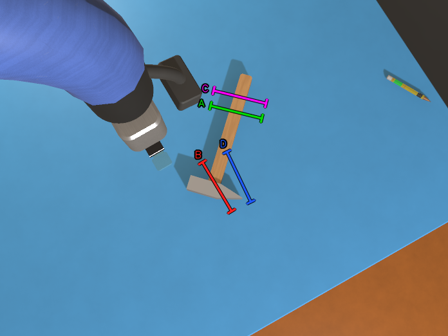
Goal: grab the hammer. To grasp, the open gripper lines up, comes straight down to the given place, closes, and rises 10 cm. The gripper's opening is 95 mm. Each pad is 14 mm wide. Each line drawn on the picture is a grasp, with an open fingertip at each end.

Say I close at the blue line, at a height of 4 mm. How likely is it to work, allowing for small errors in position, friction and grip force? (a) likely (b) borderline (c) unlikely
c
